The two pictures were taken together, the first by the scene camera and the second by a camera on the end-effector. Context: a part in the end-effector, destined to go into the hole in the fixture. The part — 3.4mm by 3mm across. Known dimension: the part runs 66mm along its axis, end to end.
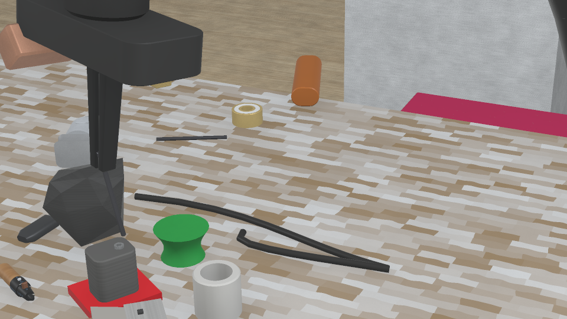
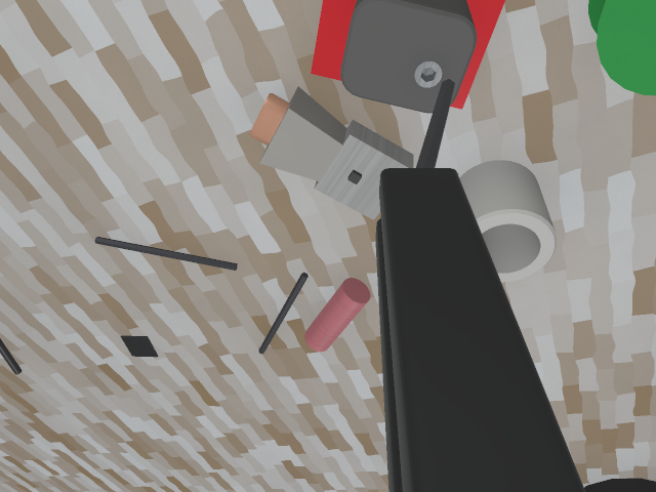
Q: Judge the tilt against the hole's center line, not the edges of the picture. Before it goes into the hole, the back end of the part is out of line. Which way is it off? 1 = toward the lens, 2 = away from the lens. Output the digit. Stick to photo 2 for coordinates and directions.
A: 1
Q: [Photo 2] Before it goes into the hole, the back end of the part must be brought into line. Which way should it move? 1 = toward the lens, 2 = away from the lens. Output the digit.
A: 2
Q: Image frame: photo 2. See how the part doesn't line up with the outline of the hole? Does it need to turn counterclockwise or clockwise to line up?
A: clockwise
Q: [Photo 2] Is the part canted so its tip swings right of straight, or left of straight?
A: Right
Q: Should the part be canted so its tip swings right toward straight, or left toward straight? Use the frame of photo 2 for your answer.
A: Left
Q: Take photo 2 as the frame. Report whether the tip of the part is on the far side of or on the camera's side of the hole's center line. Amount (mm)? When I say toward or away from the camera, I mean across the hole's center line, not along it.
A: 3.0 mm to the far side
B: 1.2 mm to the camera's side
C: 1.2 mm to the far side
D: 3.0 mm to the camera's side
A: C
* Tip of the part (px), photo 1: (123, 235)
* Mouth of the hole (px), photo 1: (118, 244)
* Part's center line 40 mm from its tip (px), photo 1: (109, 185)
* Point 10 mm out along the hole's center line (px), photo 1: (117, 232)
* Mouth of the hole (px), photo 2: (428, 74)
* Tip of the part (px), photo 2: (448, 85)
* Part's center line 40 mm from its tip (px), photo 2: (426, 164)
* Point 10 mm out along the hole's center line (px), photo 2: (429, 91)
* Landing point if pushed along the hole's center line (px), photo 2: (446, 76)
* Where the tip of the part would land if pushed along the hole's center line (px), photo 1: (124, 242)
